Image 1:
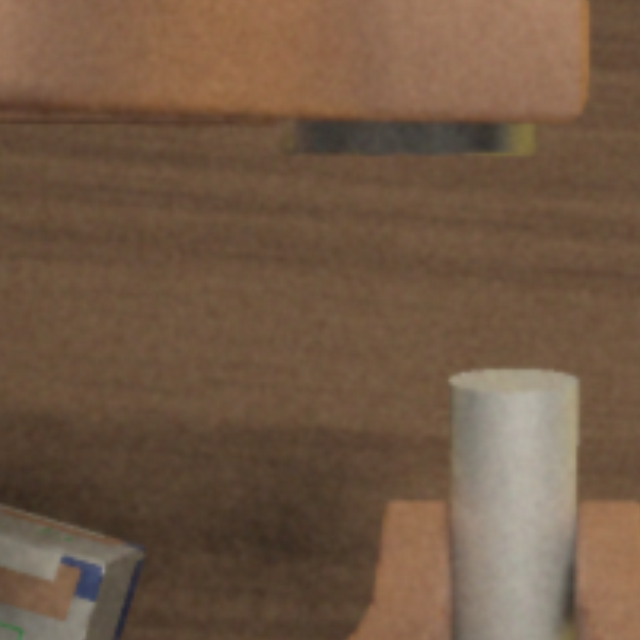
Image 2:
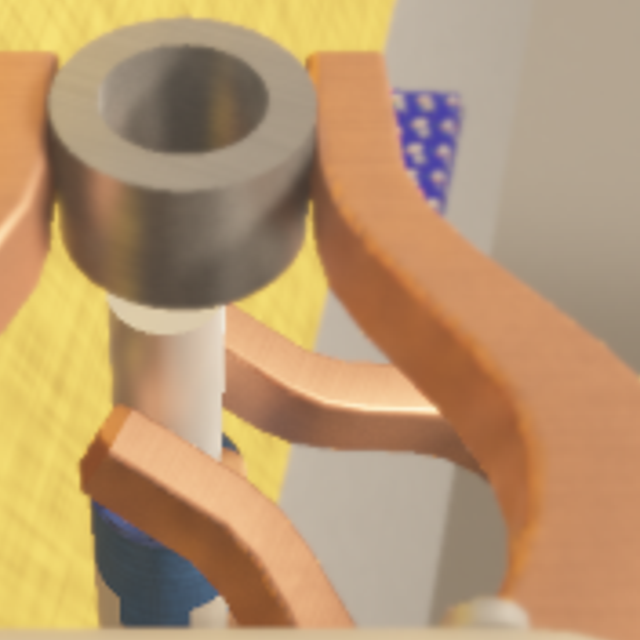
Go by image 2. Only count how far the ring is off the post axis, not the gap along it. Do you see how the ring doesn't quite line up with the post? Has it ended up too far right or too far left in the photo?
It's ended up too far right.
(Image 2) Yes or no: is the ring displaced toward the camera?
Yes
